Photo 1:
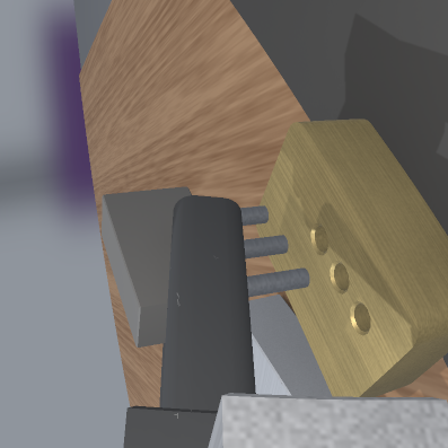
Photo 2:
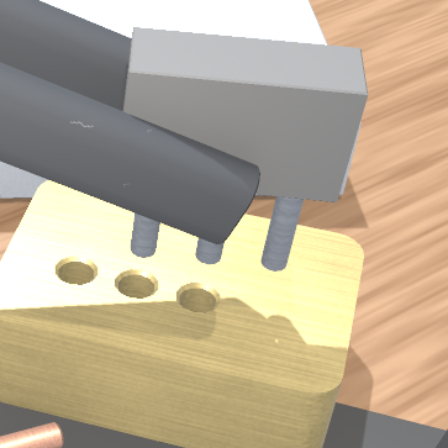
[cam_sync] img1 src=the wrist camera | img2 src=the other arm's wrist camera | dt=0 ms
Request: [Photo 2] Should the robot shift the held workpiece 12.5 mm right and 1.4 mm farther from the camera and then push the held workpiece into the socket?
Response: Not yet. That move goes the wrong way. Turn the held workpiece 11° clockwise, as seen from its rear end. Shift the held workpiece 12.5 mm left and 1.4 mm farther from the camera. Then slide it straight in.
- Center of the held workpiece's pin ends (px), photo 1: (283, 244)
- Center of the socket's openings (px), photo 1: (339, 277)
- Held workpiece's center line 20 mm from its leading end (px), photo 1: (209, 254)
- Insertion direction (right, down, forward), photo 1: [0.93, -0.17, 0.32]
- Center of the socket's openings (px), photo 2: (136, 283)
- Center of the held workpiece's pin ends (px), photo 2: (208, 255)
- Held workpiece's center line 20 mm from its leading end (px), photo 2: (225, 169)
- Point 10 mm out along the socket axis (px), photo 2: (141, 243)
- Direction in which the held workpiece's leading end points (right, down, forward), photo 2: [-0.04, 0.69, 0.72]
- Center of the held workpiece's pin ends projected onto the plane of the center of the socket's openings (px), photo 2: (201, 297)
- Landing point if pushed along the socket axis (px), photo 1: (318, 238)
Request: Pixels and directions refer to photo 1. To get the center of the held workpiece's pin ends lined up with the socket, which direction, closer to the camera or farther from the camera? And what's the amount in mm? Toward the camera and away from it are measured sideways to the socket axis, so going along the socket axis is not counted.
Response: 6.5 mm closer
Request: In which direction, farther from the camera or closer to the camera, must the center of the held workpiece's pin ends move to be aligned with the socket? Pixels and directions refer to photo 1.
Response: Closer
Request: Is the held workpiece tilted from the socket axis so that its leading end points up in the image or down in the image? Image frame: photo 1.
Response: Down
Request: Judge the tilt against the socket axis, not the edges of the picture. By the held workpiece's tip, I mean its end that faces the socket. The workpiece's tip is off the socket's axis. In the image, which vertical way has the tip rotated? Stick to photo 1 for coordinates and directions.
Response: Down
